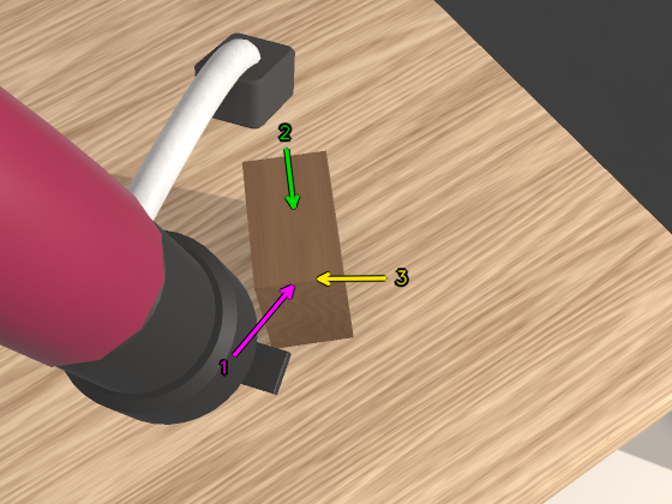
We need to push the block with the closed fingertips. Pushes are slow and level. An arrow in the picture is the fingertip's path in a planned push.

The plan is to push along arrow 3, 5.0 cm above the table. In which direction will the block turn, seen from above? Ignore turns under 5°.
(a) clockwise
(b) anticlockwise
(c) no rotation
a

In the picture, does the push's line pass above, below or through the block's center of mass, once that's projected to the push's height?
Below it

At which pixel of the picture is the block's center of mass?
[298, 251]

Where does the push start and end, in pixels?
From [384, 278] to [319, 279]
